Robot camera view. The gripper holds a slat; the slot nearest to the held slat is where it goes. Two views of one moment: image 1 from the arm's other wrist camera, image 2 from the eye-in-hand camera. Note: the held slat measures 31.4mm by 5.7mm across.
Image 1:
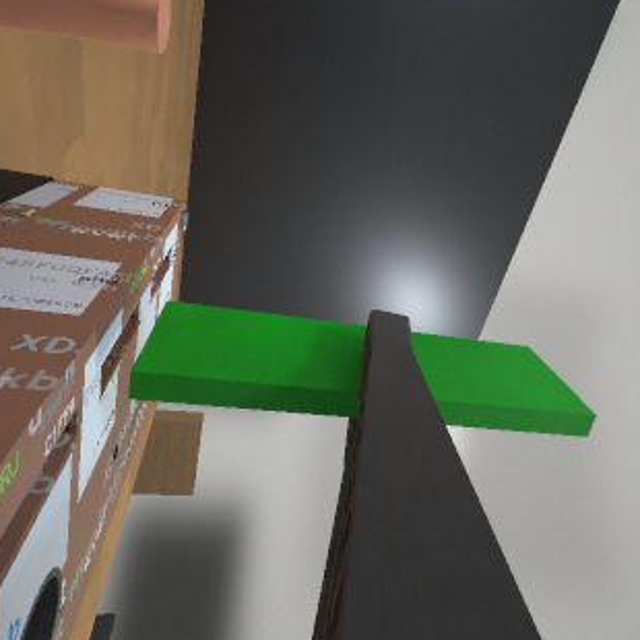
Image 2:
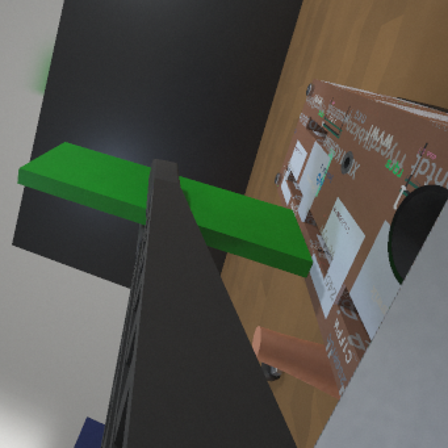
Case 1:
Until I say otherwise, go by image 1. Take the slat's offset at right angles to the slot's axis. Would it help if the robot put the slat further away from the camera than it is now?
Yes

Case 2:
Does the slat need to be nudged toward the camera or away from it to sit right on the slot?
Away from it

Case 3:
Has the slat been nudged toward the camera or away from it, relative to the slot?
Toward it
